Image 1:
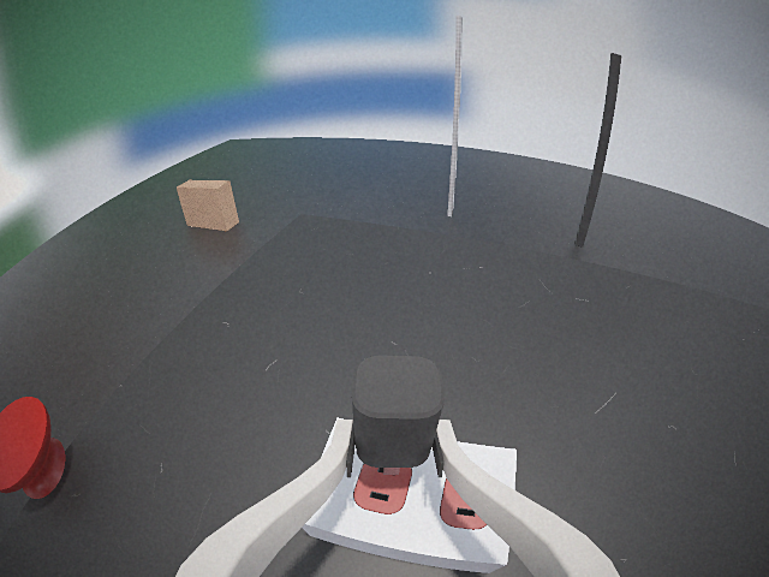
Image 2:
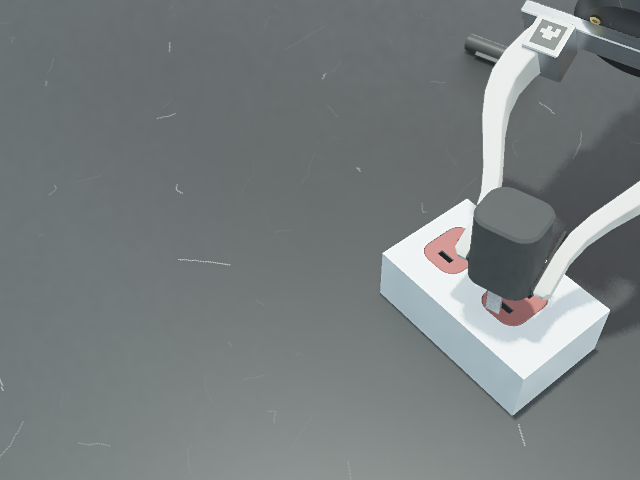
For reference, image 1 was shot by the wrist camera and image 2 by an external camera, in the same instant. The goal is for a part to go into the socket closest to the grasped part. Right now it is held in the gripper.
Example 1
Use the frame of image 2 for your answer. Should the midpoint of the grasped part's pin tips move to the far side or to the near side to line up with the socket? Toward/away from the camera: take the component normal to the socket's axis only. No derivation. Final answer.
Far side
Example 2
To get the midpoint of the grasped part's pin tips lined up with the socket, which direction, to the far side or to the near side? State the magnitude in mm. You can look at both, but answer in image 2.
Far side, 7 mm
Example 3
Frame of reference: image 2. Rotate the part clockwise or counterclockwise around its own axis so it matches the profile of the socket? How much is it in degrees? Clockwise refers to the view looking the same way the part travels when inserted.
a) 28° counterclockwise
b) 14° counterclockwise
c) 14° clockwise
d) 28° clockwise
c
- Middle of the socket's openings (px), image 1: [383, 483]
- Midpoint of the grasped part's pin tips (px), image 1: [391, 460]
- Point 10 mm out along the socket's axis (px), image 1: [382, 474]
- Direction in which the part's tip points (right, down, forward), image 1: [-0.03, 0.81, 0.59]
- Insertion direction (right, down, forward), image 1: [0.02, 0.79, 0.61]
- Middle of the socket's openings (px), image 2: [514, 299]
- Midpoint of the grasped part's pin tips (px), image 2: [500, 300]
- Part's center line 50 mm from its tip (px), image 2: [513, 221]
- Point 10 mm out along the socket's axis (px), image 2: [518, 285]
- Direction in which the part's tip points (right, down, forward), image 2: [0.06, 0.67, 0.74]
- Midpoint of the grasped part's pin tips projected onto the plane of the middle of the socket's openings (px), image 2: [498, 308]
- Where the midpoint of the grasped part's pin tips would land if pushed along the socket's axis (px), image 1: [391, 465]
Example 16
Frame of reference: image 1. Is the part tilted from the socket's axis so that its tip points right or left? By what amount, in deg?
Left, 3°
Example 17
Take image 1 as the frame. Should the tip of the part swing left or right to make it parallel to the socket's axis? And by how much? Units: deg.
Right, 3°
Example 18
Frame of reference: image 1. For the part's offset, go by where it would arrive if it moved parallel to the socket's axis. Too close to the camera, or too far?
Too far.
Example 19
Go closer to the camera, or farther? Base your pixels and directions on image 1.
Closer.
